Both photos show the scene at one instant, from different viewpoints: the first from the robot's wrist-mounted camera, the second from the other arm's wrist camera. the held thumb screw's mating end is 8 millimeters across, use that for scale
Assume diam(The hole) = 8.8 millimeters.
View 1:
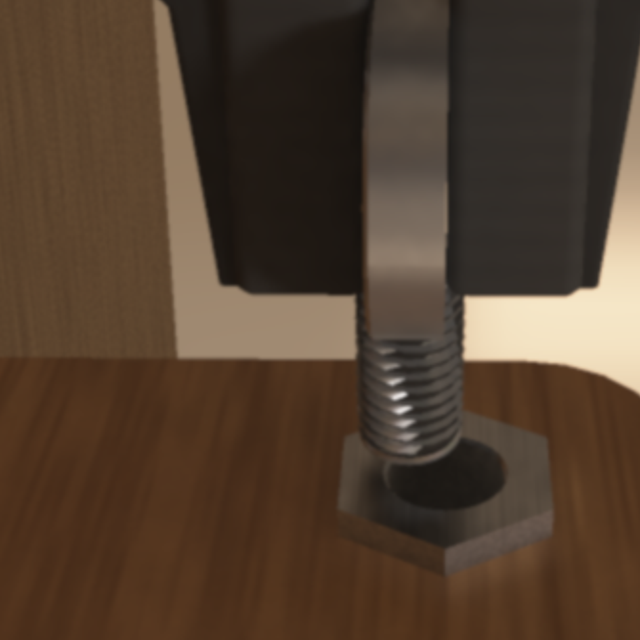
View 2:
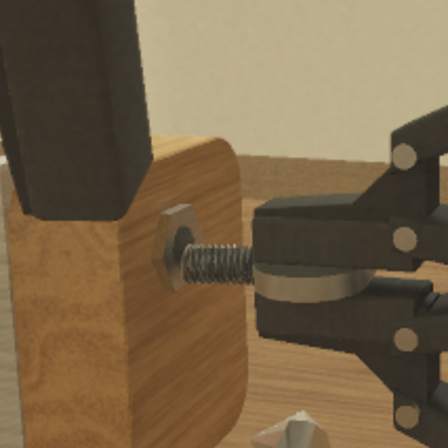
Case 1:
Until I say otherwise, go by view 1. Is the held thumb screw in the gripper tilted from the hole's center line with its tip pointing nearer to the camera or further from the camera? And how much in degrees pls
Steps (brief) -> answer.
If it were straight, the held thumb screw would be seen about 55° from end-on
It's seen about 49° from end-on
Its tail end leans 55 - 49 = 6° nearer to the camera, so its tip points further from the camera
Answer: further, 6 degrees
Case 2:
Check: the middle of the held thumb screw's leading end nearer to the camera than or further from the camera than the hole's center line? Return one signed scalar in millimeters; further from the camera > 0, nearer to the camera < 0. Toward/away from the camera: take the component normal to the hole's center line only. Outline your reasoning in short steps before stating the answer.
View 1: tip at [410, 432], hole at [445, 471]
View 2: tip at [187, 264], hole at [183, 247]
Let g be the gap along the axis, d the offset away from view 1's camera, and s the offset to the right in view 1
s ≈ -2.7 mm
In view 1 it looks 2.9 mm out along the axis: 0.81 g + 0.59 d + 0.01 s = 2.9
In view 2 it looks 1.0 mm out along the axis: 0.9 g - 0.42 d - 0.13 s = 1.0
Solving: g = 1.9 mm, d = 2.4 mm
Answer: 2.4
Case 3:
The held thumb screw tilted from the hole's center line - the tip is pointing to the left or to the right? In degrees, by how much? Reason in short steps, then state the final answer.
Tip at [410, 432]
30 mm back along its center line: [410, 81]
If it were straight, that would be at [408, 60]
The difference has a component of 2.4 px to the right
At about 15.22 px/mm, that's 2.4 / 15.22 = 0.2 mm
Its tail end leans asin(0.2 / 30) = 0° that way
Answer: 0 degrees
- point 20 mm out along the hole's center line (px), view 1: [447, 235]
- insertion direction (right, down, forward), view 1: [-0.02, 0.89, 0.46]
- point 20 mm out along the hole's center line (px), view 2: [278, 252]
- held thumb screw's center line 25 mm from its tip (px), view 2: [311, 267]
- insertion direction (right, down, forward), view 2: [-0.98, -0.04, 0.22]
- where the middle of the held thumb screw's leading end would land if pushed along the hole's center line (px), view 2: [179, 263]
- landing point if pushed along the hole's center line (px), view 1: [410, 452]
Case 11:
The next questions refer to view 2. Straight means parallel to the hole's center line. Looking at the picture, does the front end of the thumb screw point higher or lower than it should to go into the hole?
lower
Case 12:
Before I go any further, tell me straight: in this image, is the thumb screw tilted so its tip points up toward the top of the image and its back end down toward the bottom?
No
